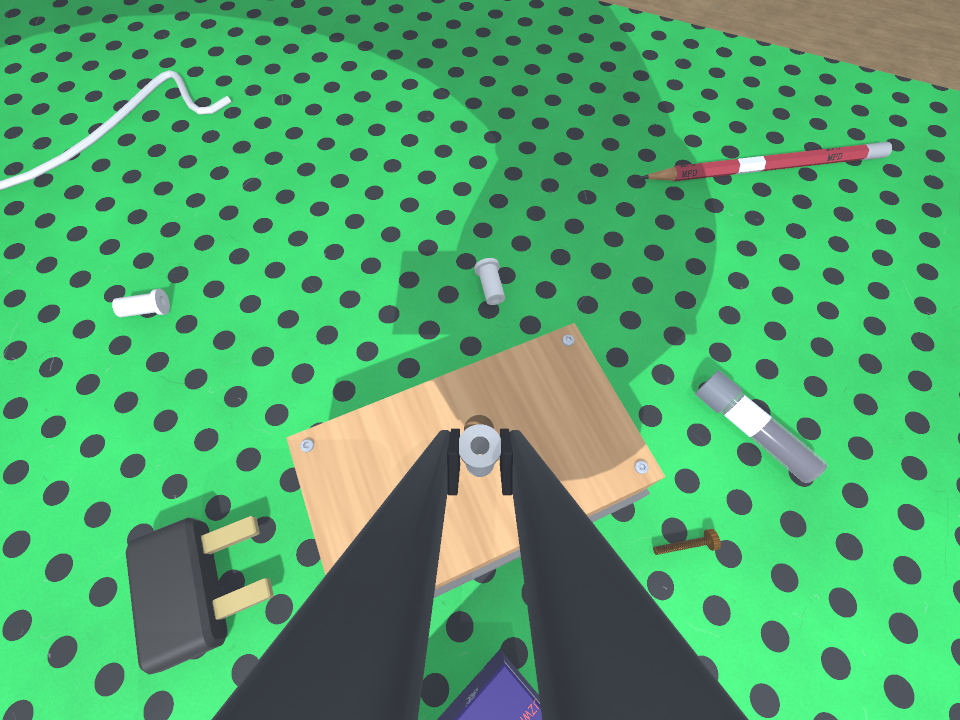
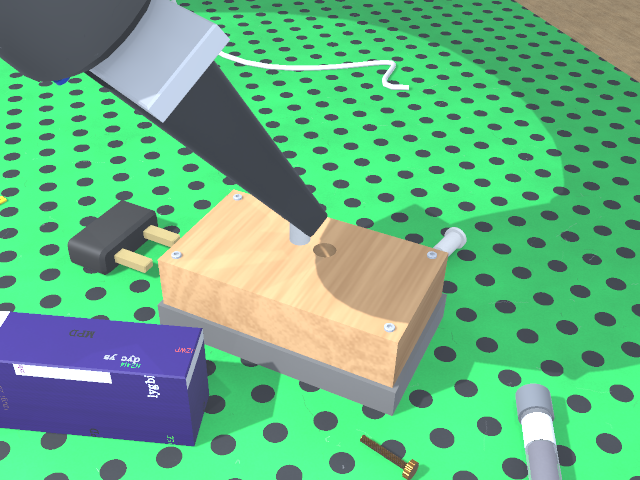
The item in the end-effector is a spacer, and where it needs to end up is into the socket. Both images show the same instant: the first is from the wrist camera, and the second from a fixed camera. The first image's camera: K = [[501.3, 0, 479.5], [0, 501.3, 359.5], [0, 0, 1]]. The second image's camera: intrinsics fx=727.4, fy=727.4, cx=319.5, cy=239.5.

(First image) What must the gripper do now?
Move the spacer 13.8 mm up in the image. Then slide it straight in.
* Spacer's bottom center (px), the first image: (479, 462)
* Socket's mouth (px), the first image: (479, 429)
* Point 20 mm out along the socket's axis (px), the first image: (478, 408)
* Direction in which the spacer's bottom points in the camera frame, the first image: [0.00, 0.42, 0.91]
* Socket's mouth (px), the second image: (324, 250)
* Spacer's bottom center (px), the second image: (299, 239)
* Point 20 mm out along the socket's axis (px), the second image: (326, 210)
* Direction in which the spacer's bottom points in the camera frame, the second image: [-0.02, 0.80, 0.60]
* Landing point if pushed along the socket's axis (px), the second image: (299, 263)
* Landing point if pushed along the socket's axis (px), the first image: (479, 471)
